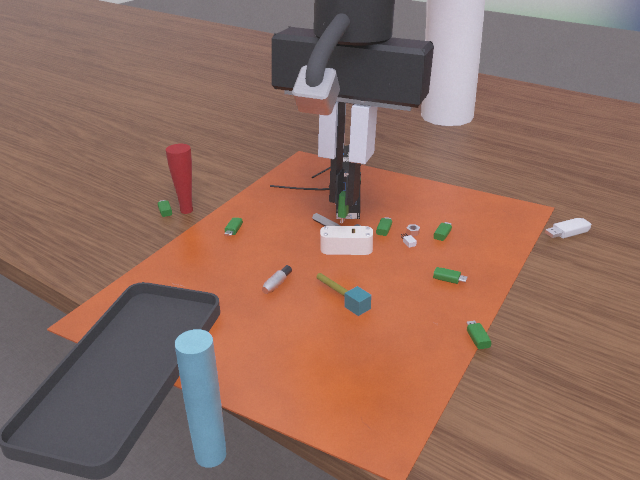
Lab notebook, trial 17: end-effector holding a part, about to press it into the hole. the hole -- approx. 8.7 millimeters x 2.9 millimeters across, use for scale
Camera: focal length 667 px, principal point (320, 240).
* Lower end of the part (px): (342, 221)
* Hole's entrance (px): (353, 230)
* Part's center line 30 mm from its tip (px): (344, 194)
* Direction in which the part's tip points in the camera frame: [-0.03, 0.88, 0.48]
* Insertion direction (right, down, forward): [0.02, 0.85, 0.53]
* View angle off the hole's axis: 59 degrees
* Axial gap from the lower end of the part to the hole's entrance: 11 mm
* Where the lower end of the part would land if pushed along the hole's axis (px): (342, 230)

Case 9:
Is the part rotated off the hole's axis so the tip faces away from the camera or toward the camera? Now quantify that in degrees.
Toward, 3 degrees

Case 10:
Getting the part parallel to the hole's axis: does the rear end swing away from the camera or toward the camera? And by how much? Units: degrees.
Toward, 3 degrees

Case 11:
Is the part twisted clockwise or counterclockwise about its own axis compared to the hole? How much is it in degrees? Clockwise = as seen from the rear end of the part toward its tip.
Hard to tell from this view: probably between 25 degrees clockwise and 30 degrees counterclockwise. A closer look or another angle would help.

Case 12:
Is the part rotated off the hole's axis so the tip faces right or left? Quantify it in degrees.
Left, 3 degrees

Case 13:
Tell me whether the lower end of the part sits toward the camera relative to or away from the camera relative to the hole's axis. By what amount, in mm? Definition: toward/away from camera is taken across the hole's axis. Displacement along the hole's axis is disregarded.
0 mm
